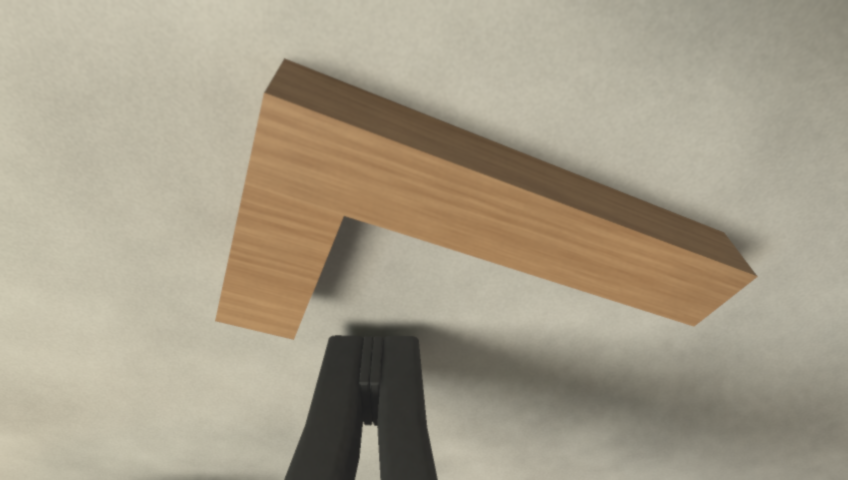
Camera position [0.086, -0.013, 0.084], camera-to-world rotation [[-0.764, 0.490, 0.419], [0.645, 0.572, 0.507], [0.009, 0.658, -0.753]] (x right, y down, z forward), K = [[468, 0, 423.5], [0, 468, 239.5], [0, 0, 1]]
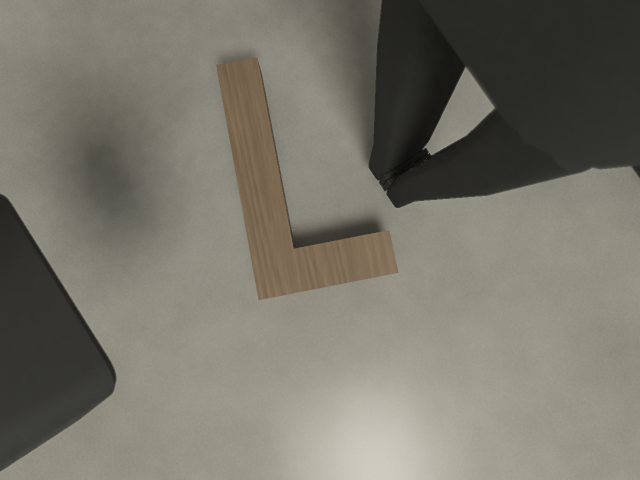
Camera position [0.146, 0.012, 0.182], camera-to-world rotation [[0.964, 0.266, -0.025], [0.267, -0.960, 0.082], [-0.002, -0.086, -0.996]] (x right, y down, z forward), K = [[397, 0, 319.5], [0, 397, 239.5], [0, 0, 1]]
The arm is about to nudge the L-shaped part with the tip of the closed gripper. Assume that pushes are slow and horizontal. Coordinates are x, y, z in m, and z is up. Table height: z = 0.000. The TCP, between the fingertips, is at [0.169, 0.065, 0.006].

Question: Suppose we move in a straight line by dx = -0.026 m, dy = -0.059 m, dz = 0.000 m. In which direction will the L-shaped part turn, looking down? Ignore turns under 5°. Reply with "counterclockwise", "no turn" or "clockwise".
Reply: clockwise

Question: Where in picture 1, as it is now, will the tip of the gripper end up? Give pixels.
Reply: [263, 176]

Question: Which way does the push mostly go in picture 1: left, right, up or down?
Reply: up

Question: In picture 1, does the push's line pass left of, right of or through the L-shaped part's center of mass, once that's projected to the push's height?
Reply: Left of it
